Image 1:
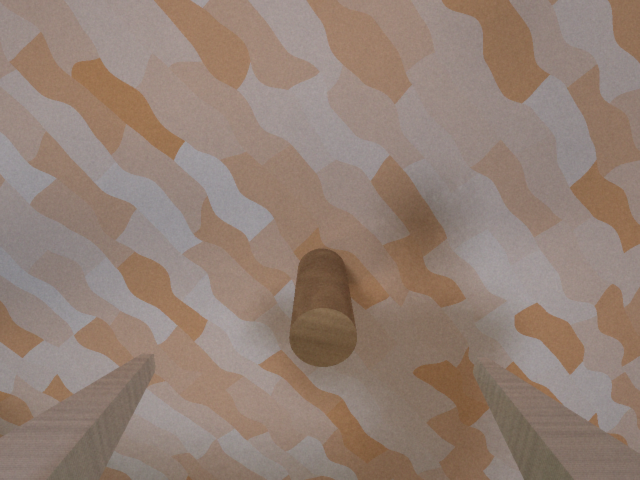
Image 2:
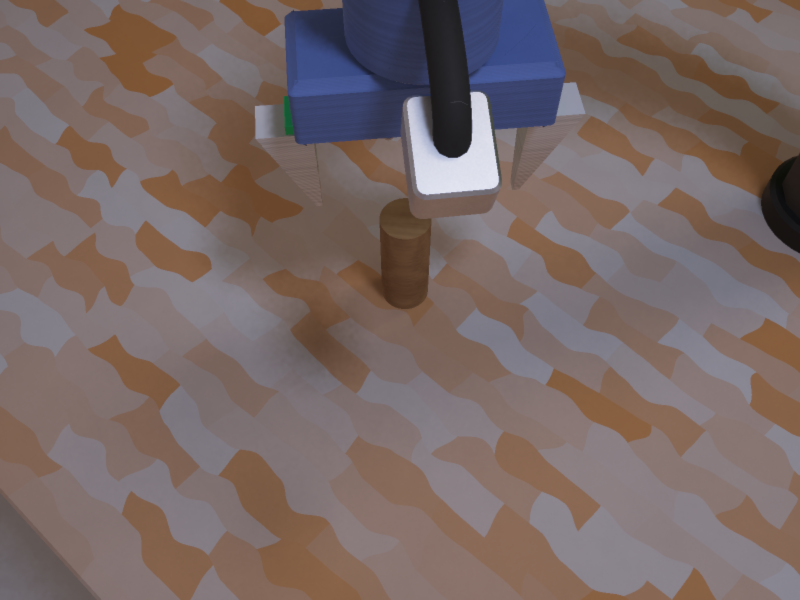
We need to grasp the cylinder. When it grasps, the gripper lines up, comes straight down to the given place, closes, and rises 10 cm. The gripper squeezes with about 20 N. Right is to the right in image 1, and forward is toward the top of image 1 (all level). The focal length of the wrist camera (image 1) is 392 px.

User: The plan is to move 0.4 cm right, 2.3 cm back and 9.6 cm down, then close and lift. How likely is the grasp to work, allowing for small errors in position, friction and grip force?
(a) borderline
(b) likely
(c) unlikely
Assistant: b

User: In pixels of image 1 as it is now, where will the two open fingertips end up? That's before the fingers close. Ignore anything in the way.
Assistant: (232, 293) and (413, 295)

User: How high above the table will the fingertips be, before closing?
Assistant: 3.7 cm
